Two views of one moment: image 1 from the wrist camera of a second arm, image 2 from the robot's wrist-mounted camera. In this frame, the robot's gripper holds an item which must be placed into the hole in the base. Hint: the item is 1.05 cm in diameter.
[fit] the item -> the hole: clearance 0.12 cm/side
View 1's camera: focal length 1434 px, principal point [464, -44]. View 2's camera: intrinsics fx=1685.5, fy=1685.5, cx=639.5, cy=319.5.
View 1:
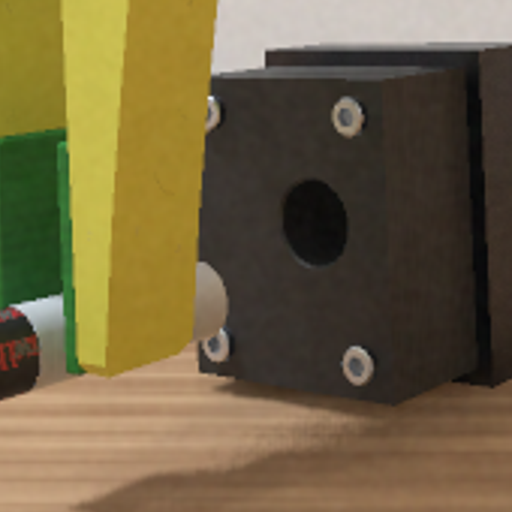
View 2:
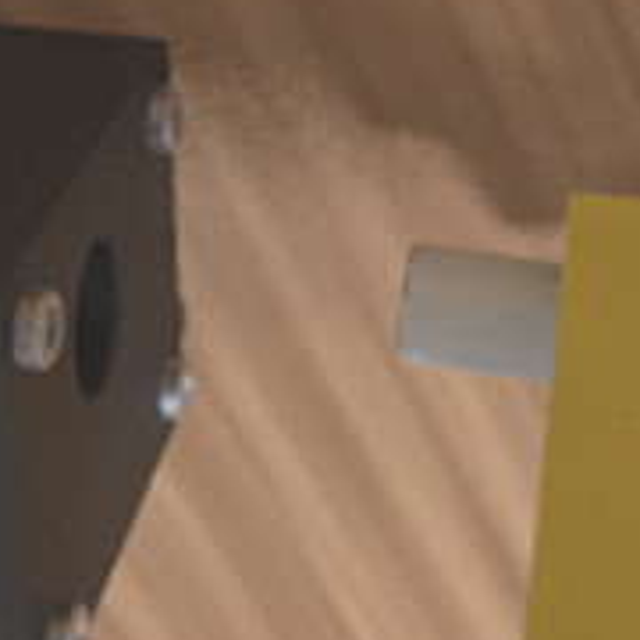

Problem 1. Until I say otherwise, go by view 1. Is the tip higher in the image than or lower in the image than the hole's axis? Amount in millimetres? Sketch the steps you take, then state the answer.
Tip at [203, 299], hole at [312, 223]
Gap along the axis ≈ 23.8 mm
Pushed straight in, it lands at [316, 265]
Its miss has a component of 40.9 px down in the image
Scale that way ≈ 6.72 px/mm
Offset = 40.9 / 6.72 = 6.1 mm
Answer: 6.1 mm lower
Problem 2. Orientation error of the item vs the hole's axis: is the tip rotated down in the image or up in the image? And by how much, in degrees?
1 degree down
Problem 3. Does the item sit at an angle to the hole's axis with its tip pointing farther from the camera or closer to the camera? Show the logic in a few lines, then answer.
If it were straight, the item would be seen about 46° from end-on
It's seen about 50° from end-on
Its rear end leans 50 - 46 = 4° farther from the camera, so its tip points closer to the camera
Answer: closer
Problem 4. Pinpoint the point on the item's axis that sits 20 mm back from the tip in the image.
[82, 332]
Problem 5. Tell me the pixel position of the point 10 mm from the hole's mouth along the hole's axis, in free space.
[268, 235]
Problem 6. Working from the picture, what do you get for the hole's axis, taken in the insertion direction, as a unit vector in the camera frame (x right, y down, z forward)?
[0.56, -0.02, 0.83]
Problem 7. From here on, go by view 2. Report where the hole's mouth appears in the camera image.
[99, 316]
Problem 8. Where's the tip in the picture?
[403, 300]
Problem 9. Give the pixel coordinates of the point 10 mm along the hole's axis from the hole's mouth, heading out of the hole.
[223, 327]
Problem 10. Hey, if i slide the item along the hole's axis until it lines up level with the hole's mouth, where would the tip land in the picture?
[120, 276]
